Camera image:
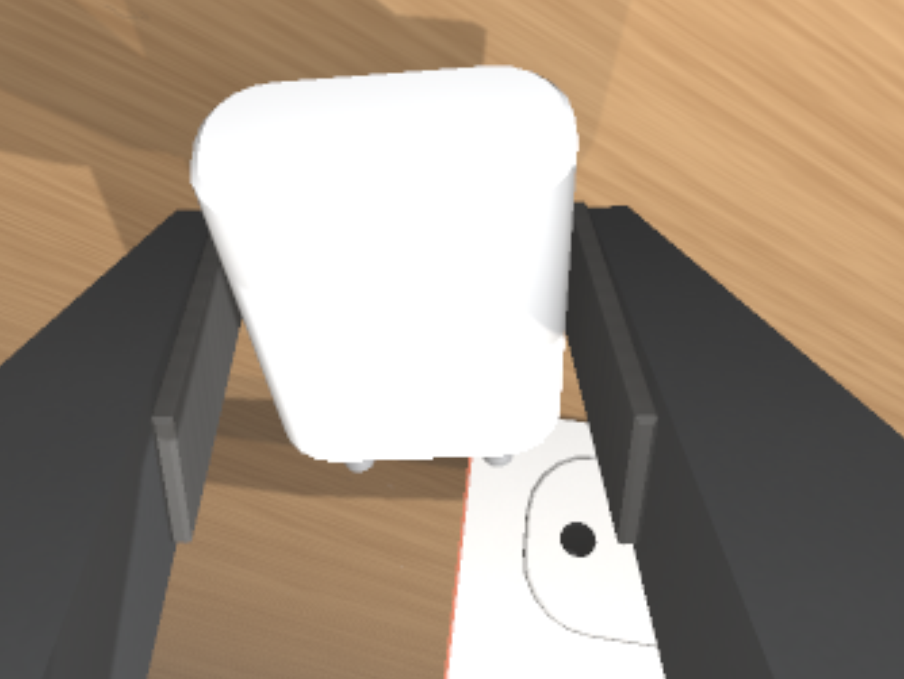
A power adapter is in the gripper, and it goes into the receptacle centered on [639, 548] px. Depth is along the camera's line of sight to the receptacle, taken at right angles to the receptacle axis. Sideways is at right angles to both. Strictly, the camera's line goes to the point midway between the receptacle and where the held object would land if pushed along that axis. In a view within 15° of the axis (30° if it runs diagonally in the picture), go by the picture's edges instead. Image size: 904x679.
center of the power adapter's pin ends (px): (428, 456)
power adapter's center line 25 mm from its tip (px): (414, 362)
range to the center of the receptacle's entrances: 17.3 cm
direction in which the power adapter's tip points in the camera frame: [0.12, 0.61, 0.78]
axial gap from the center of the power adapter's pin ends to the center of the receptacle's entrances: 28 mm
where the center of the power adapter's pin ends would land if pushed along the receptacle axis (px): (428, 517)
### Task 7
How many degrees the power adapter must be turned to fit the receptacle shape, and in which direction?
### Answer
9° clockwise
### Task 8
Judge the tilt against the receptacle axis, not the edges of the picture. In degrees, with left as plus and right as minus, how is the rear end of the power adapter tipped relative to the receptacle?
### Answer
+5°
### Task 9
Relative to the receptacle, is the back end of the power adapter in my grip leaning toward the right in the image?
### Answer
No
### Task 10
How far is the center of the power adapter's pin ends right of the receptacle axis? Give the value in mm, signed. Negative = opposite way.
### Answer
-33
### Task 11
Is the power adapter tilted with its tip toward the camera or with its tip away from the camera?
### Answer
It's tilted 4° with its tip toward the camera.
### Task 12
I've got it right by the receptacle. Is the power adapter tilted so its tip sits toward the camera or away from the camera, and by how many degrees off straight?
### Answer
Tip toward the camera, 4°
